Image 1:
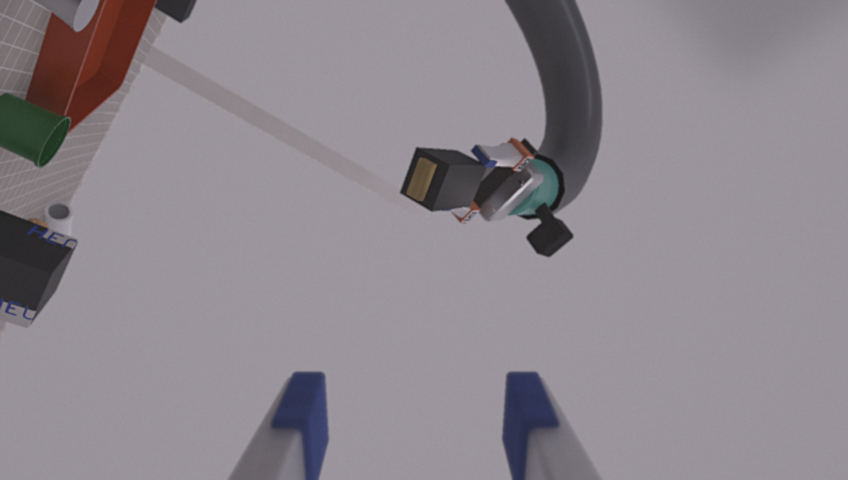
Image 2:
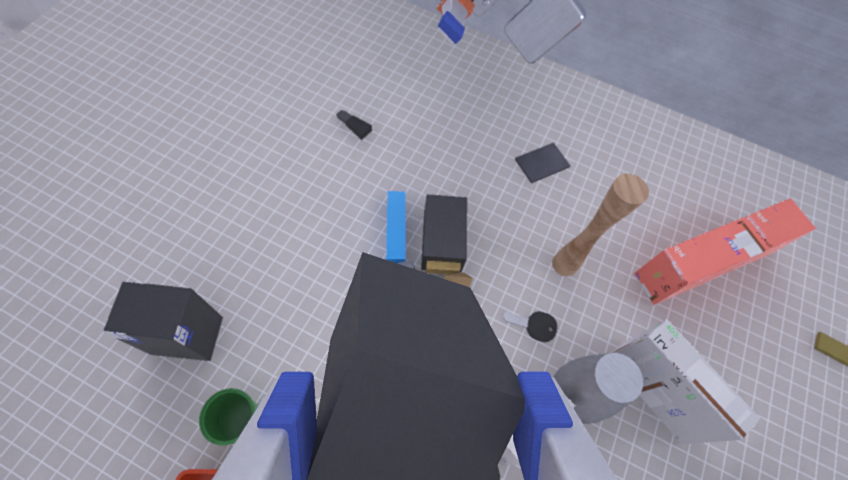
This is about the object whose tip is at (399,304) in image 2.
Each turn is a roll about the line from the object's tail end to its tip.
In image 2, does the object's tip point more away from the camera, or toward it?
away
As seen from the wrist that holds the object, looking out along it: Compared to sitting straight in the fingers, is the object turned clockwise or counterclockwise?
clockwise
